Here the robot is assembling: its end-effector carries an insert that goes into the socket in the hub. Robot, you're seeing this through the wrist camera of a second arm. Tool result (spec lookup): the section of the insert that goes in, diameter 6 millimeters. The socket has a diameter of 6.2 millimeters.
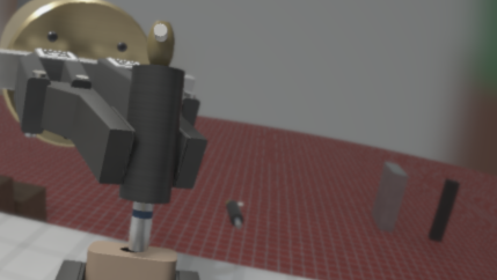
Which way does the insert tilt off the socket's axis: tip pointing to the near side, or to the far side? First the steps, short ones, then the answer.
Tip at x=137, y=249
50 mm back along its center line: x=157, y=78
If it were straight, that would be at x=155, y=78
The difference has a component of 0.9 px to the near side
At about 0.53 px/mm, that's 0.9 / 0.53 = 1.7 mm
Its rear end leans asin(1.7 / 50) = 2° that way, so its tip points to the far side
So: Far side
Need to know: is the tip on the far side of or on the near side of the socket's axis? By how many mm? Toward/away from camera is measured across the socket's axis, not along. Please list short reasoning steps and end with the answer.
Tip at x=137, y=249, socket at x=129, y=249
Gap along the axis ≈ 1.8 mm
Pushed straight in, it lands at x=137, y=254
Its miss has a component of 4.1 px to the near side
Scale that way ≈ 0.86 px/mm
Offset = 4.1 / 0.86 = 4.8 mm
So: Near side, 4.8 mm
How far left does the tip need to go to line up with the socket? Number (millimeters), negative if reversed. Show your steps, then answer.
Tip at x=137, y=249, socket at x=129, y=249
Gap along the axis ≈ 1.8 mm
Pushed straight in, it lands at x=137, y=254
Its miss has a component of 8.0 px right
Scale that way ≈ 3.3 px/mm
Offset = 8.0 / 3.3 = 2.4 mm
So: 2.4
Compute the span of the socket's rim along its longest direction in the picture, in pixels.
20 px
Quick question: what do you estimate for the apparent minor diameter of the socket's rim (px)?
5 px
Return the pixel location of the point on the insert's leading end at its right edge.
x=147, y=250
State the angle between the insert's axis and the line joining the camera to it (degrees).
74 degrees
